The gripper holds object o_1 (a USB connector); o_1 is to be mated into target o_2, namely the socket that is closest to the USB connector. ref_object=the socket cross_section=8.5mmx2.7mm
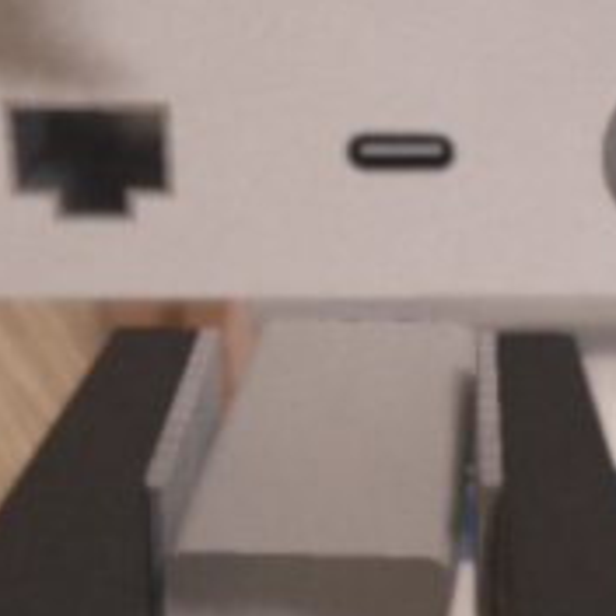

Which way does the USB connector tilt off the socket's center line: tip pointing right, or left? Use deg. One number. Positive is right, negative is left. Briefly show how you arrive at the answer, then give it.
Tip at (382, 319)
30 mm back along its center line: (323, 545)
If it were straight, that would be at (345, 539)
The difference has a component of 20.6 px left
At about 19.11 px/mm, that's 20.6 / 19.11 = 1.1 mm
Its tail end leans asin(1.1 / 30) = 2° that way, so its tip points right
So: 2

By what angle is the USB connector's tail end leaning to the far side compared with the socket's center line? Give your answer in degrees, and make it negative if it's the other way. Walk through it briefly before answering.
Tip at (382, 319)
30 mm back along its center line: (323, 545)
If it were straight, that would be at (345, 539)
The difference has a component of 8.5 px to the far side
At about 16.56 px/mm, that's 8.5 / 16.56 = 0.5 mm
Its tail end leans asin(0.5 / 30) = 1° that way, so its tip points to the near side
So: 1

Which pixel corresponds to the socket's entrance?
(401, 152)

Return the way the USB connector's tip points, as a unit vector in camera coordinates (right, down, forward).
[-0.08, -0.34, 0.94]

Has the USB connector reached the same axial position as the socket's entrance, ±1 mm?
No

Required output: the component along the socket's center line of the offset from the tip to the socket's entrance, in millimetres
27.9

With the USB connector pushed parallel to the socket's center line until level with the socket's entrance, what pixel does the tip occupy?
(403, 192)

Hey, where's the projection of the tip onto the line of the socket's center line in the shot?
(378, 271)
